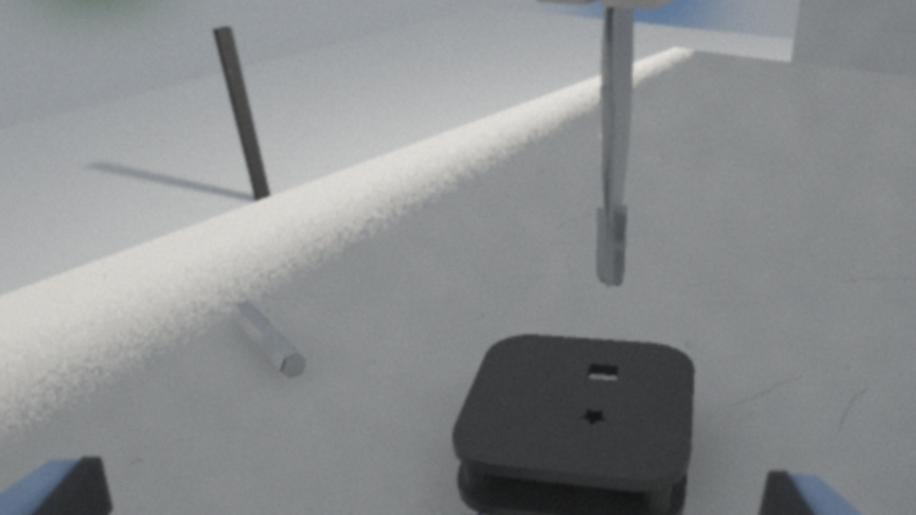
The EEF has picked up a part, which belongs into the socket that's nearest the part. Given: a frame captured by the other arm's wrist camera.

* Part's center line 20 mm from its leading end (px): (614, 175)
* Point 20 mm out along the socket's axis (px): (595, 329)
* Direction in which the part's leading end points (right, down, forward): [0.08, 0.78, 0.62]
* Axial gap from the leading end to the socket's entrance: 28.9 mm
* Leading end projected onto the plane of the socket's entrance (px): (607, 412)

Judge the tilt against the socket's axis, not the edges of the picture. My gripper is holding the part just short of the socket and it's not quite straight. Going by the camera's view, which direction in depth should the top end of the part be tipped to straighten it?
Away from the camera

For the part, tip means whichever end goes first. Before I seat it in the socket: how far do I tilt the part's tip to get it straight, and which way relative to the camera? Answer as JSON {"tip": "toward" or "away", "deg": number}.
{"tip": "toward", "deg": 3}

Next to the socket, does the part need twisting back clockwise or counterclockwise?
counterclockwise

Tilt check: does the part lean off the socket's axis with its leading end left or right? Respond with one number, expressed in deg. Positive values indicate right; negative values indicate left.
0

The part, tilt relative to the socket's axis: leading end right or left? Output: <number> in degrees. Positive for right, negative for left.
0
